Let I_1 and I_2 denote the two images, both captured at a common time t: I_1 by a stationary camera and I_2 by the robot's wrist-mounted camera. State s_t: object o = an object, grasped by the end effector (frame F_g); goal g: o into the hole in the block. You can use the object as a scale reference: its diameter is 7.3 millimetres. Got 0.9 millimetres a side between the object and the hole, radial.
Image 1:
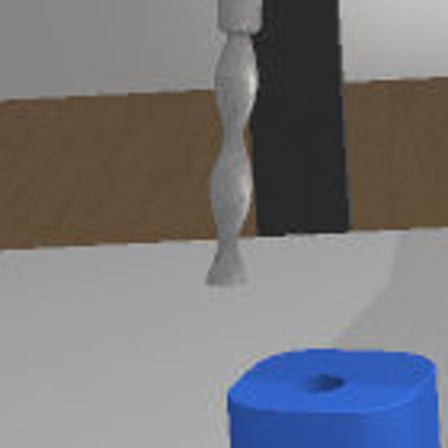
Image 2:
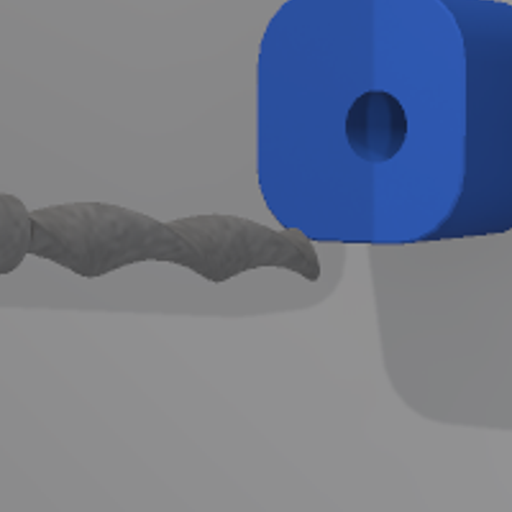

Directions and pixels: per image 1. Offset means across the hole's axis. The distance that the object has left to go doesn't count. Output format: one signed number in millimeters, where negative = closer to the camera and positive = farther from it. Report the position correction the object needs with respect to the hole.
-4
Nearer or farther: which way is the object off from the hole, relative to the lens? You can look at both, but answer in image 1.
Farther
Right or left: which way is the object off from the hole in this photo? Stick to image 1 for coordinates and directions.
It's off to the left.
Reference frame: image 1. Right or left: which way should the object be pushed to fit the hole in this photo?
It should be pushed to the right.
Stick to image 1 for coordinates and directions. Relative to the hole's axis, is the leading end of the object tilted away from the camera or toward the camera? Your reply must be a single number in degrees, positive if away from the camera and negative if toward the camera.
-1
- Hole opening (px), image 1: (318, 383)
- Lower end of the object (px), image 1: (225, 283)
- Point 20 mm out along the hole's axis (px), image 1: (310, 269)
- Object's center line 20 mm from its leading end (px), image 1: (231, 167)
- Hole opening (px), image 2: (375, 126)
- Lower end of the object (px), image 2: (303, 254)
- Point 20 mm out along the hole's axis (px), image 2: (282, 124)
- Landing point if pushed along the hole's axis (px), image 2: (383, 245)
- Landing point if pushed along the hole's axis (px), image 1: (232, 383)
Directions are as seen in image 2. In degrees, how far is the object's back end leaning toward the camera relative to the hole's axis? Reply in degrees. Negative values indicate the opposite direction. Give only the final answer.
-3
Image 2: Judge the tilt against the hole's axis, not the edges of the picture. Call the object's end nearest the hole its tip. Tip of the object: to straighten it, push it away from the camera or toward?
Away
